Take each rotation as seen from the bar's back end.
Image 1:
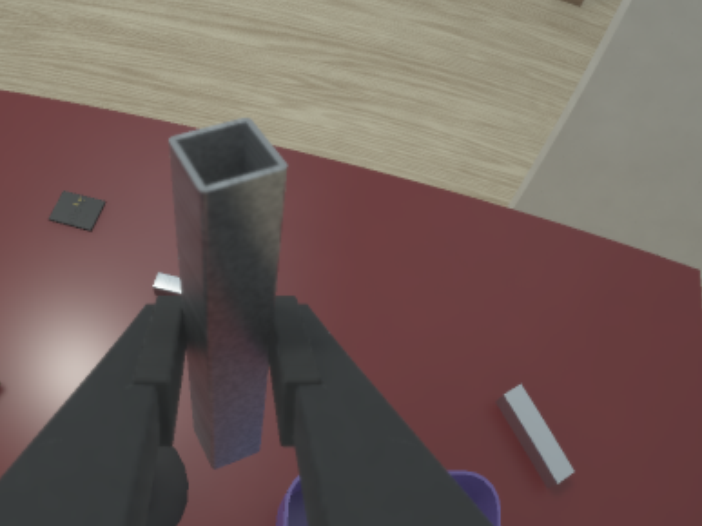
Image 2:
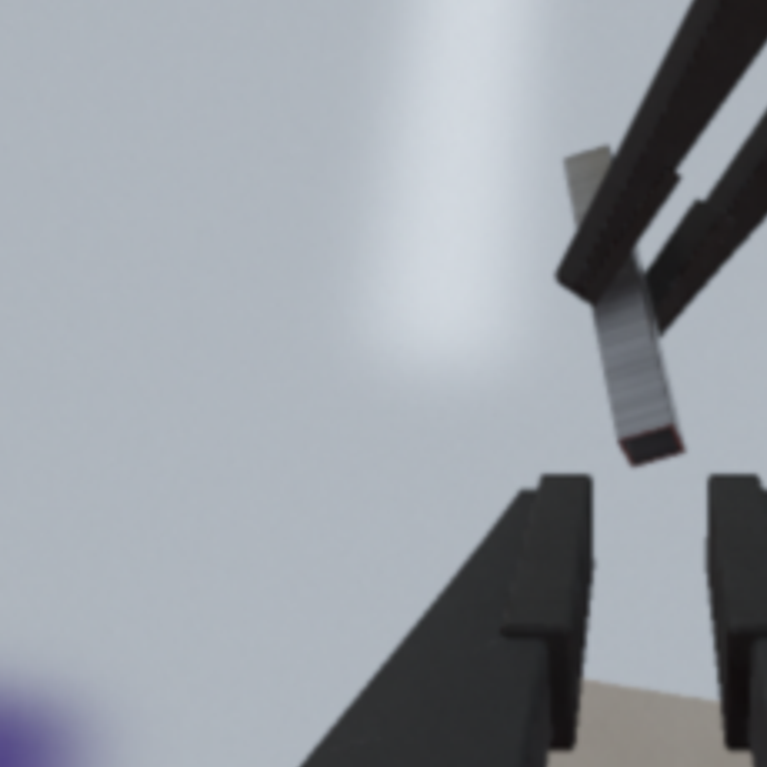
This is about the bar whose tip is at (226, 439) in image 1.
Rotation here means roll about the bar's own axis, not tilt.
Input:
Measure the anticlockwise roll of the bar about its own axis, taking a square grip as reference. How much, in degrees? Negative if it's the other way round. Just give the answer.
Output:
+24
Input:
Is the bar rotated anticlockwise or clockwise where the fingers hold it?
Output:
Anticlockwise
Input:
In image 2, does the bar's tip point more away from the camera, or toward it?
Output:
Toward
